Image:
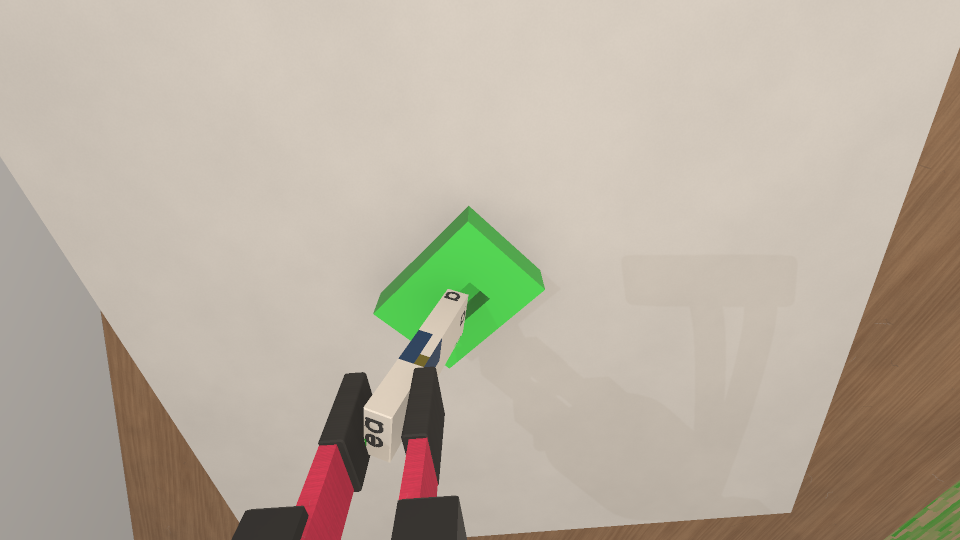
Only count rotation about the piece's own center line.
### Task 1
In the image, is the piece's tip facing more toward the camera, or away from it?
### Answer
away
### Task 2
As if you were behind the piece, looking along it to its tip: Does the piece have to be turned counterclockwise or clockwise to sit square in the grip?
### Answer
counterclockwise
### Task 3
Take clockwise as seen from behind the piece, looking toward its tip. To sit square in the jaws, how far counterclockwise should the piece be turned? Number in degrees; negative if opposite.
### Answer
14
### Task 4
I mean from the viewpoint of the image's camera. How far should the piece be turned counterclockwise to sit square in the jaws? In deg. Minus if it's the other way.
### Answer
14
